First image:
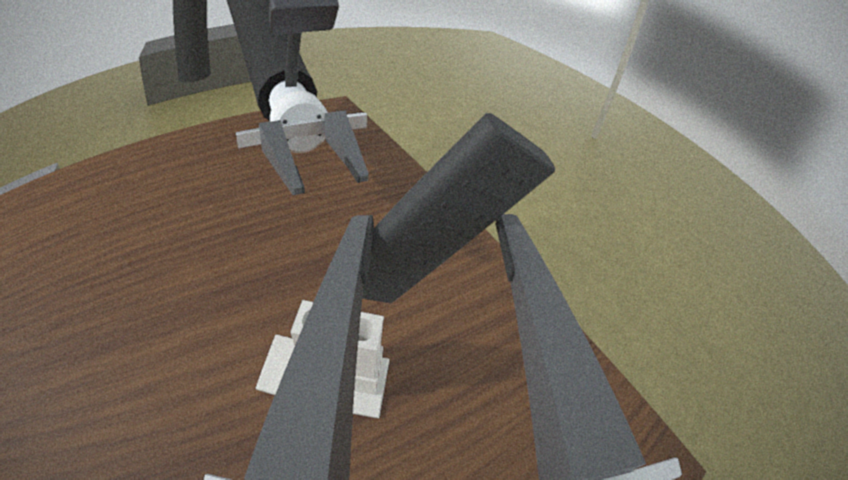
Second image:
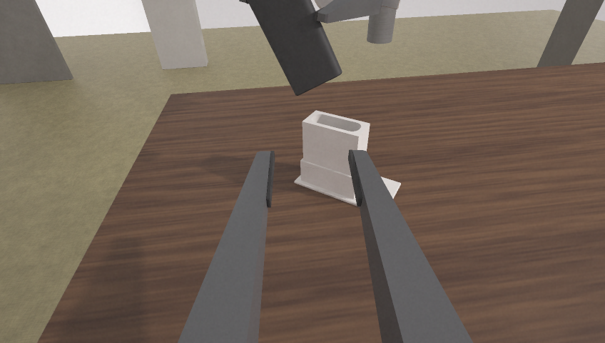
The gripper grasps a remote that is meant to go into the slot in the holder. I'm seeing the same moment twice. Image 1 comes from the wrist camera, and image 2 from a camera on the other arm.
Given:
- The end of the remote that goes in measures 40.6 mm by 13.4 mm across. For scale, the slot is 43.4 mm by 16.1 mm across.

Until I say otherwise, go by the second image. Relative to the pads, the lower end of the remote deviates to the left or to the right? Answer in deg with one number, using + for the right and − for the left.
38
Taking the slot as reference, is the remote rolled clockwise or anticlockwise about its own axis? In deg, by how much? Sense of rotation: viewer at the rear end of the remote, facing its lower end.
Anticlockwise, 22°
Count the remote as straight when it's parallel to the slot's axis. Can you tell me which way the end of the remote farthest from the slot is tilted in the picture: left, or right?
Left
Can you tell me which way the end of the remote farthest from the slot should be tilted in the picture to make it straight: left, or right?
Right
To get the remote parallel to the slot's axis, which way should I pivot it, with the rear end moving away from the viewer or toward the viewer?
Toward
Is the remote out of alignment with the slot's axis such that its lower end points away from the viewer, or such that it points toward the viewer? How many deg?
Toward, 13°
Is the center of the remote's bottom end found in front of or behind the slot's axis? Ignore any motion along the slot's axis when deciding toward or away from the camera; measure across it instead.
Behind
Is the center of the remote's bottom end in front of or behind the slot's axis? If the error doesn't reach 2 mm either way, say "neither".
neither
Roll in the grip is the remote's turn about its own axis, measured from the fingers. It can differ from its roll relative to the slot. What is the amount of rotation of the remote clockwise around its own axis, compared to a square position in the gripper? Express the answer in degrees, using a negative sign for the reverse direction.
-14
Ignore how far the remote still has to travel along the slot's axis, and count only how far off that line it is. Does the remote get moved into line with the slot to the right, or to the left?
right
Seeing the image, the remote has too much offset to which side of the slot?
The left
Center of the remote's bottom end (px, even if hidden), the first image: x=362, y=289
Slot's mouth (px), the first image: x=337, y=324
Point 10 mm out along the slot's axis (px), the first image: x=337, y=315
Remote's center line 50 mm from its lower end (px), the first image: x=420, y=236
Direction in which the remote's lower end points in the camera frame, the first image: [-0.62, 0.55, 0.56]
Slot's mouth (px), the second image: x=335, y=122
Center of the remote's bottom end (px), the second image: x=318, y=84
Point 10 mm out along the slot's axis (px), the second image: x=336, y=111
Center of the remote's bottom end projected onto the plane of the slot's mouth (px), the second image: x=318, y=121
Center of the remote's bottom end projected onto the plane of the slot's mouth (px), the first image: x=361, y=322
